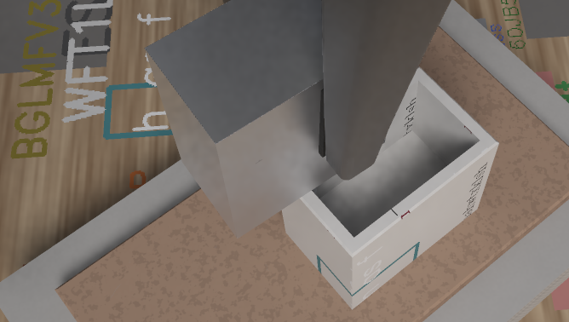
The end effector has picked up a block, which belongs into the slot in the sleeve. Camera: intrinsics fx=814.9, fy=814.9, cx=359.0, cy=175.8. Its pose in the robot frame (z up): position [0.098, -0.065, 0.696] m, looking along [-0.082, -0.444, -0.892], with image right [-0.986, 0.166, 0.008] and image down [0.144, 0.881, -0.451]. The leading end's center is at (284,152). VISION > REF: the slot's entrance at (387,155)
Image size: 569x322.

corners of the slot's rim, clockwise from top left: (293,170), (418,80), (480,140), (354,237)
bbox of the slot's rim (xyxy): [293, 80, 480, 237]
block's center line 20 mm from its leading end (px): (281,91)
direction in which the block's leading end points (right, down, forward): [-0.06, 0.40, 0.92]
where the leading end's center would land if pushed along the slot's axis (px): (289,183)
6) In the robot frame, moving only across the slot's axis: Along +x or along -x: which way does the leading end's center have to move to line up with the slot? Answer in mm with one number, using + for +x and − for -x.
-18
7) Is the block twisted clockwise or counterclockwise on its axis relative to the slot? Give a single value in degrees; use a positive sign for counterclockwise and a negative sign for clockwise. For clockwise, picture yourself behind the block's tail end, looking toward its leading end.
-3
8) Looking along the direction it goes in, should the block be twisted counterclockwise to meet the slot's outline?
Yes.
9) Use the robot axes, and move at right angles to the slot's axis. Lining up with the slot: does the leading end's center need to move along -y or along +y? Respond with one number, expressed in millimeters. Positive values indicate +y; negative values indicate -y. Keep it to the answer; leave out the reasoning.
-3
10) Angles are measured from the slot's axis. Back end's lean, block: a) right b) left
a
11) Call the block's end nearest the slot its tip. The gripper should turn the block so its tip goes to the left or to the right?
So the tip goes to the right.
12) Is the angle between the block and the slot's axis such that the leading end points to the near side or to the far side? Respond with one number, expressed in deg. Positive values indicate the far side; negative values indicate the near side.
4
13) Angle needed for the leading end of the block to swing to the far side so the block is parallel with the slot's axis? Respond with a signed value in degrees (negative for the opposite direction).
-4
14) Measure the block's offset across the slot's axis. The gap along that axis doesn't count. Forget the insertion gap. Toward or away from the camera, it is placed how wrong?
Too much toward the camera
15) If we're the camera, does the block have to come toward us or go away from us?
away from us
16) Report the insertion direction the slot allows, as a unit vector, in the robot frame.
[0.00, 0.00, -1.00]
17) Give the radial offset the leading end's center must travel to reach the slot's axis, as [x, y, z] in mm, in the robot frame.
[-17.9, -2.8, 0.0]
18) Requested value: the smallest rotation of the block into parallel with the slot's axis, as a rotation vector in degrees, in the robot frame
[4, 3, 0]
